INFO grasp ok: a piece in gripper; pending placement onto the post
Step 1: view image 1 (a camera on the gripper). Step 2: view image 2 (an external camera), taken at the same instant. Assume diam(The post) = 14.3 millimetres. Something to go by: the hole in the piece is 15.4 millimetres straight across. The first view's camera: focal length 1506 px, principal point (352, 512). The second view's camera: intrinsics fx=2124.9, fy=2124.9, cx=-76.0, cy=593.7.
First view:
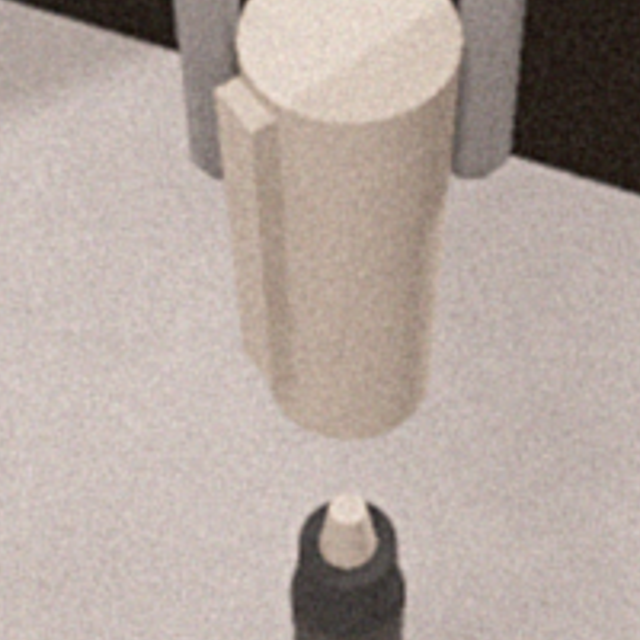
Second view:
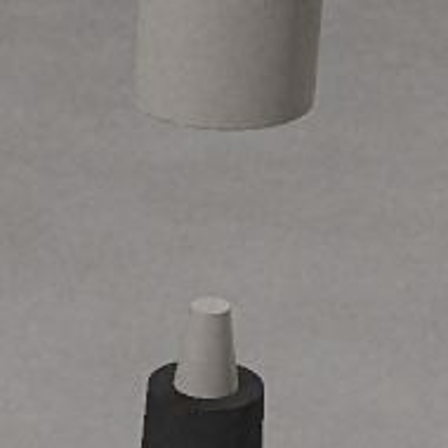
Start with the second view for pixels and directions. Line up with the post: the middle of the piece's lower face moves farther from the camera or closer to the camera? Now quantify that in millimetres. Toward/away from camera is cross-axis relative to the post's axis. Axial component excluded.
4.3 mm farther
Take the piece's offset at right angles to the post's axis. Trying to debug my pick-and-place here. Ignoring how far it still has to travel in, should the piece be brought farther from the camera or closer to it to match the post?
Farther
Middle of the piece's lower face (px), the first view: (348, 370)
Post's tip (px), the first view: (347, 508)
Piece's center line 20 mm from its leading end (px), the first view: (349, 259)
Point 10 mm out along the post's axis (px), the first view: (347, 468)
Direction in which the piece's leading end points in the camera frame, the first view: [0.00, 0.46, 0.89]
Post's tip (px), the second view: (210, 305)
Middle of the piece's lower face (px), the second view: (223, 101)
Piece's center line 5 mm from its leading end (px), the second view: (226, 53)
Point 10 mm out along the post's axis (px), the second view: (216, 219)
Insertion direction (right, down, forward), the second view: [0.01, 0.85, 0.53]
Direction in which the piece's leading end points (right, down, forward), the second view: [0.01, 0.85, 0.52]
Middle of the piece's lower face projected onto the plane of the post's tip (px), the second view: (209, 321)
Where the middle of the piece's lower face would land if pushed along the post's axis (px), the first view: (349, 477)
